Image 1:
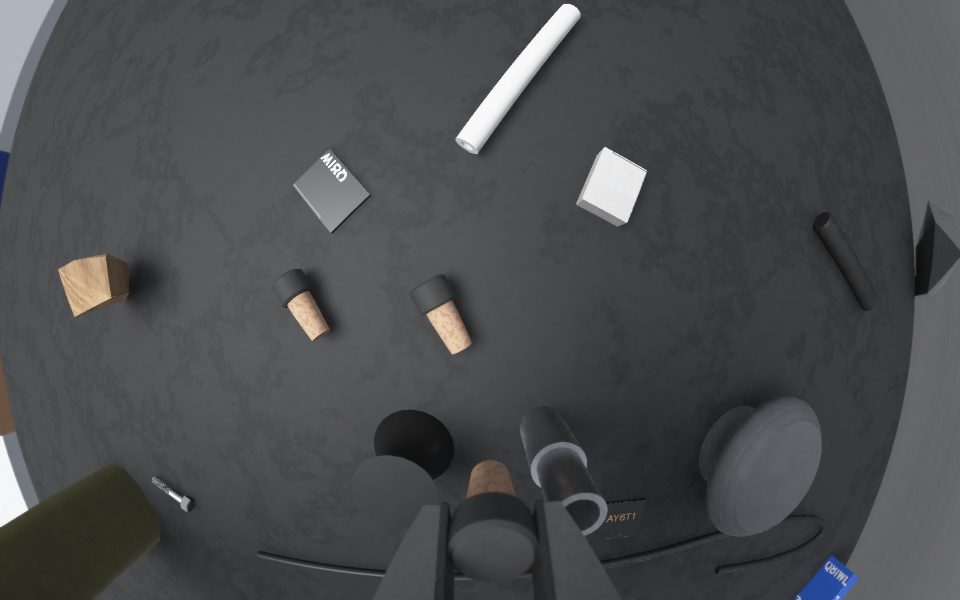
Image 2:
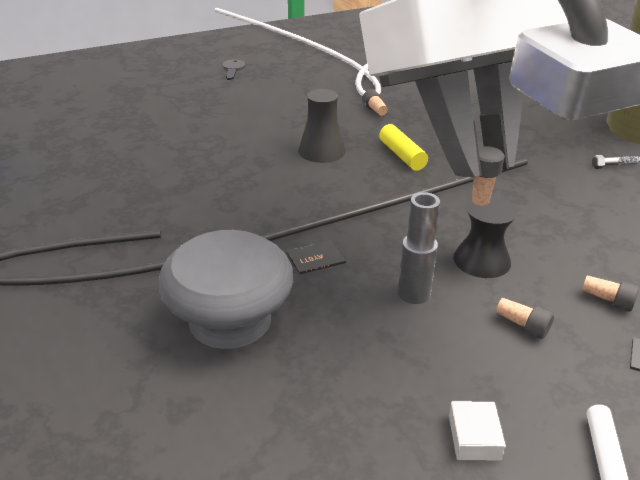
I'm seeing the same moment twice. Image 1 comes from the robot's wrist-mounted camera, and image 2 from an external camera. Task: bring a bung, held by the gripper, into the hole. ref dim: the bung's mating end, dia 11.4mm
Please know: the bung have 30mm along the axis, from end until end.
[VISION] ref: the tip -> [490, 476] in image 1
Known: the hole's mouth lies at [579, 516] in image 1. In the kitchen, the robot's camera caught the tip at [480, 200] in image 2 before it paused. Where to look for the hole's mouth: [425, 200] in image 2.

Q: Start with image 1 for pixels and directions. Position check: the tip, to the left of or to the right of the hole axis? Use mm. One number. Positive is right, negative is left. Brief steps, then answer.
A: Tip at [490, 476], hole at [579, 516]
Gap along the axis ≈ 2.8 mm
Pushed straight in, it lands at [489, 470]
Its miss has a component of 75.9 px left
Scale that way ≈ 3.85 px/mm
Offset = 75.9 / 3.85 = 19.7 mm
Answer: -19.7

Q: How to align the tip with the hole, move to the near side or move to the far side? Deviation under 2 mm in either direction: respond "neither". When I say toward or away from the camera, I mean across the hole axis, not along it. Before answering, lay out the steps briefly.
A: Image 1: tip at [490, 476], hole at [579, 516]
Image 2: tip at [480, 200], hole at [425, 200]
Let g be the gap along the axis, d the offset away from image 1's camera, and s the offset to the right in image 1
s ≈ -19.7 mm
In image 1 it looks -17.3 mm out along the axis: 0.64 g + 0.76 d + 0.11 s = -17.3
In image 2 it looks 29.7 mm across the axis (right is positive): -0.77 d - 0.64 s = 29.7
Solving: g = 2.7 mm, d = -22.2 mm
Answer: Far side
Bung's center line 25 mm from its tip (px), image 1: [492, 540]
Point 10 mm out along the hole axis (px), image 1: [588, 537]
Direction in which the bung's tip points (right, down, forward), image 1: [0.00, -0.04, 1.00]
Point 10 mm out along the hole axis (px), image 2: [427, 184]
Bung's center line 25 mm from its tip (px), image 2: [487, 160]
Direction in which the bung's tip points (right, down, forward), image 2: [-0.01, 0.80, 0.59]
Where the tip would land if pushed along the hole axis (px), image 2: [479, 205]
